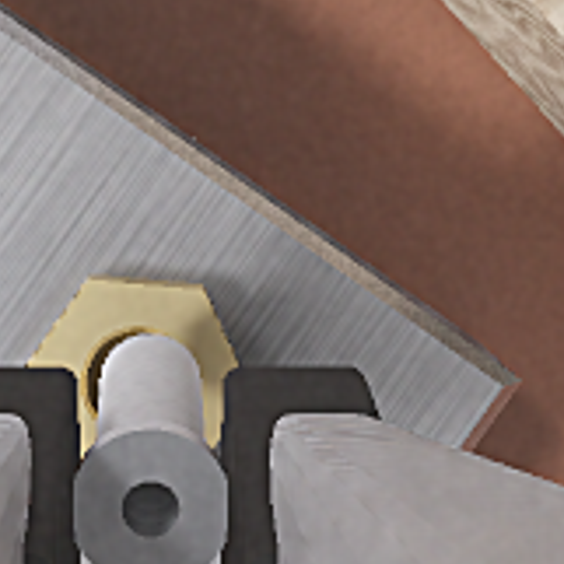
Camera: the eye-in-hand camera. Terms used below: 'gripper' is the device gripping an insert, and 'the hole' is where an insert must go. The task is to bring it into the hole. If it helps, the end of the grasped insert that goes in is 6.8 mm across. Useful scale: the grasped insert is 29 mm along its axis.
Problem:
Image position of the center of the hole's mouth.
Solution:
x=137, y=383
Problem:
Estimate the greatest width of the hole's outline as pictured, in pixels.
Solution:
103 px
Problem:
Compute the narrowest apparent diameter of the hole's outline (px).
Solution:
102 px
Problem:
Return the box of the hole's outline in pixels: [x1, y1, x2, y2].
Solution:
[86, 332, 189, 434]
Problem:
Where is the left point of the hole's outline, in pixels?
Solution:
x=86, y=383
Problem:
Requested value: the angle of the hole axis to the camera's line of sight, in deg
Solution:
8.4°
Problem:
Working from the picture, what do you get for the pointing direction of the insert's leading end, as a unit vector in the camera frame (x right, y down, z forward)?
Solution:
[0.00, -0.14, 0.99]
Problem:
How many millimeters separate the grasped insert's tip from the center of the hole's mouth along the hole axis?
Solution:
Can't tell exactly from nearly end-on: roughly 0 to 12 mm. A look from the side would settle it.
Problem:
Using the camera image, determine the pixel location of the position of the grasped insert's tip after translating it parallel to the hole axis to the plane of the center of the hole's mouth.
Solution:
x=149, y=367
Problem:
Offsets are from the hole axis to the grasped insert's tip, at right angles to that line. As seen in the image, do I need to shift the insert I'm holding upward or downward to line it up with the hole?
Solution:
downward
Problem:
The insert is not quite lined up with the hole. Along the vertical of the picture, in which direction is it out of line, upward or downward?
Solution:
Upward
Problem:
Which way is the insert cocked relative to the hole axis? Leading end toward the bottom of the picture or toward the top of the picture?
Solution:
up
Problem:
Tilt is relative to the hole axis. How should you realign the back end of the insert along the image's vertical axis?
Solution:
Tilt it up
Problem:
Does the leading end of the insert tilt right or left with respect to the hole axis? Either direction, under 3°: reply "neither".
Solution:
neither
